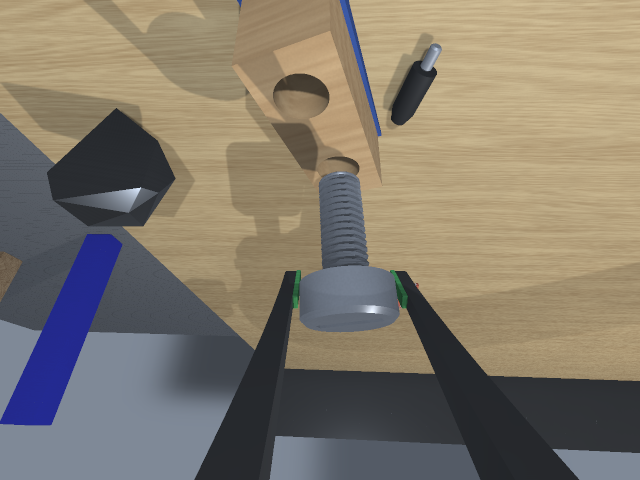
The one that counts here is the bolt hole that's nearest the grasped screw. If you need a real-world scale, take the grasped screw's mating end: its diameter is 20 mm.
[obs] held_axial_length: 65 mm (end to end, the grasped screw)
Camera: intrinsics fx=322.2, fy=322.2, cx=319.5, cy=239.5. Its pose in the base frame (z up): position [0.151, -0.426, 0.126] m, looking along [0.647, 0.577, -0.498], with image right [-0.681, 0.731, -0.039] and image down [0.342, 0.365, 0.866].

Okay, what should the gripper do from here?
Swing the grasped screw's back end 2.1° left and 2.6° to the far side, pivoting on its tip. Shift the grasped screw 6.4 mm to the far side. Then slide it straight in.
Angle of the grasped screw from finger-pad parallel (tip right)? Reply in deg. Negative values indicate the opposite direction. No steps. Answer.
-1.9
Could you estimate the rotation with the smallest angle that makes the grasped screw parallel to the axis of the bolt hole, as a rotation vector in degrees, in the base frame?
[0, 3, 0]
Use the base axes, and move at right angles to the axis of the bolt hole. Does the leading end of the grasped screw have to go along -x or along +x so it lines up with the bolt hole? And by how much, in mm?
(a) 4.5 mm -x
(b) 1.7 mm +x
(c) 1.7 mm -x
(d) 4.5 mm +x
d
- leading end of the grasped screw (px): [339, 183]
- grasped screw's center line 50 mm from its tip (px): [346, 285]
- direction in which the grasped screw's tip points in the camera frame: [-0.03, -0.89, 0.45]
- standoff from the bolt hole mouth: 12.5 mm
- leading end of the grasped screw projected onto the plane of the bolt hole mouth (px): [338, 161]
